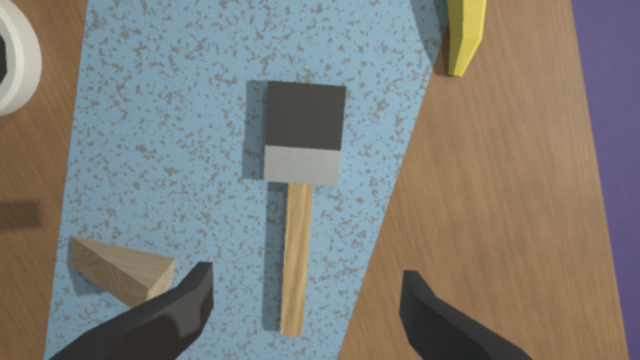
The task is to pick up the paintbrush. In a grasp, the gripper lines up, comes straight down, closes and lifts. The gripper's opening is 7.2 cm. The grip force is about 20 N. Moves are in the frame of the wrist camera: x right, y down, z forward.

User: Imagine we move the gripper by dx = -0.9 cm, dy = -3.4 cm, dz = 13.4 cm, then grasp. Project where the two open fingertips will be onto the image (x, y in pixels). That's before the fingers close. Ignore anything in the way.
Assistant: [250, 187] and [350, 192]

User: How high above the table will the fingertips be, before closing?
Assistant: 1.7 cm

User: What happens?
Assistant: The fingers miss it, and close on air.
